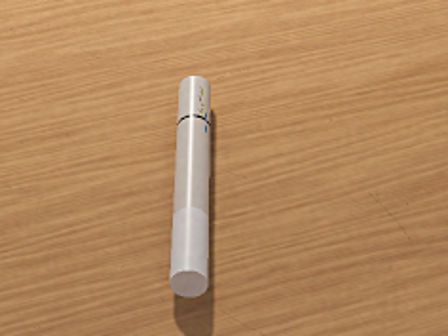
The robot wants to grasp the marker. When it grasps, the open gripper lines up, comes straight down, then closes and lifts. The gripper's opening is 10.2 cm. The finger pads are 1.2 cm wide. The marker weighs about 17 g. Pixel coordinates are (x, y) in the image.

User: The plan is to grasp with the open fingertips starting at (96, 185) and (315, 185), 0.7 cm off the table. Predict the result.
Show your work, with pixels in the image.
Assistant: Way in: clear.
The fingers overlap it by 0.9 cm from their tips.
Width at the pads: 1.6 cm
Once gripped, the pads press on it head-on.
Weight: about 17 g
Center of mass: (192, 178), 0.4 cm horizontally from the middle of where it's gripped
The pads can hold that.
Answer: It's held firmly, and lifts cleanly.
